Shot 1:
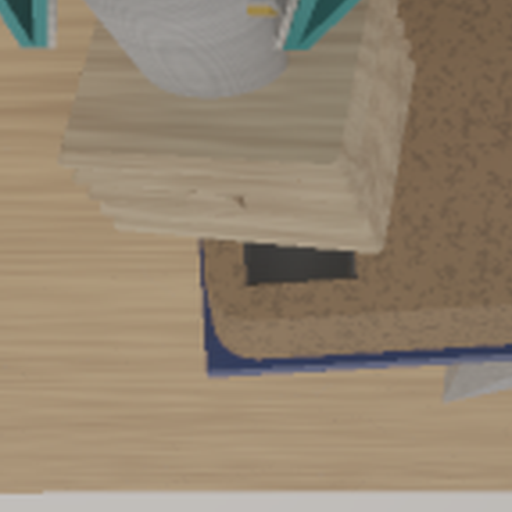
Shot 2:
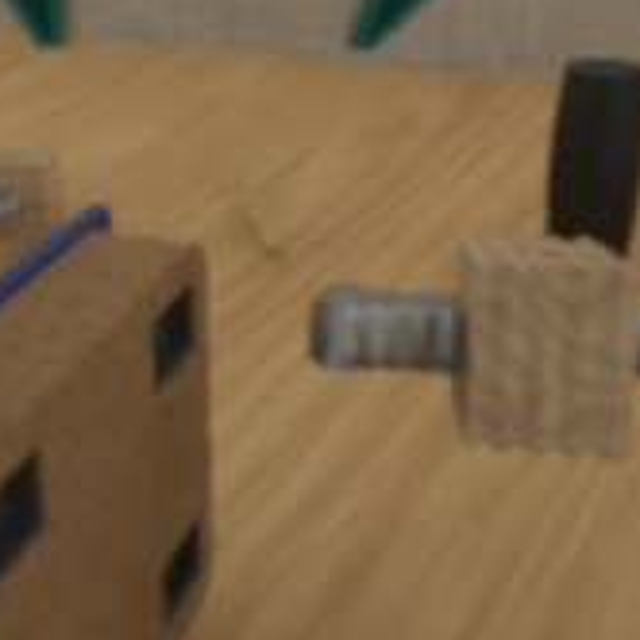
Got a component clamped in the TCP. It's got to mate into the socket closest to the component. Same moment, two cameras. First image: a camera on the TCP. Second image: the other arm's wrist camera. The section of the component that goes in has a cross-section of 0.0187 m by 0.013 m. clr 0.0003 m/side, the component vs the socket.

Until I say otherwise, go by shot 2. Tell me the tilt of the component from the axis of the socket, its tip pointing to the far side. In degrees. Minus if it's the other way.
-11

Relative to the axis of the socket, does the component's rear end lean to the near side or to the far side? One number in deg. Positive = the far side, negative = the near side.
11

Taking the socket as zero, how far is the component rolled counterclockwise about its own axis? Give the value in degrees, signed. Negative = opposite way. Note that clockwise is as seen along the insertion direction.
-16

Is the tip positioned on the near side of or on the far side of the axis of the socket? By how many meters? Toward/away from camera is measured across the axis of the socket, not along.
0.0030 m to the near side

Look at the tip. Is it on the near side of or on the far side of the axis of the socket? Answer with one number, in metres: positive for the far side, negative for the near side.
-0.0030

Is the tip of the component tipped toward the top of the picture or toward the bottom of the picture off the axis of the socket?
down

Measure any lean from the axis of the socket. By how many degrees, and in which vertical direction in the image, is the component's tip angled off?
6° down
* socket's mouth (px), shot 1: (297, 245)
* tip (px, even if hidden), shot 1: (298, 217)
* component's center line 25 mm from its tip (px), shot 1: (262, 151)
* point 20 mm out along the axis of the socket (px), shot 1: (297, 200)
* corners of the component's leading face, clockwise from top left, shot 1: (265, 189), (343, 194), (333, 246), (254, 239)
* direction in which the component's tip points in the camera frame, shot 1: [0.41, 0.40, 0.82]
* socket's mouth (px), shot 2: (174, 336)
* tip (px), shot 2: (311, 324)
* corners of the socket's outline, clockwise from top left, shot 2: (191, 285), (193, 346), (156, 390), (154, 325)
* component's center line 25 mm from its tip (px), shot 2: (452, 332)
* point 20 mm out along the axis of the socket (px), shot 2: (272, 352)
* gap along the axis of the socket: 0.0273 m
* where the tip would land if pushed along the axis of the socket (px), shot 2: (174, 303)
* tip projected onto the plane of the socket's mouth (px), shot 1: (299, 278)

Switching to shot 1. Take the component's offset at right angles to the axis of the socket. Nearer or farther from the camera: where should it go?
farther

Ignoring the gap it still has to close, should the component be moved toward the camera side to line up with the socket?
No
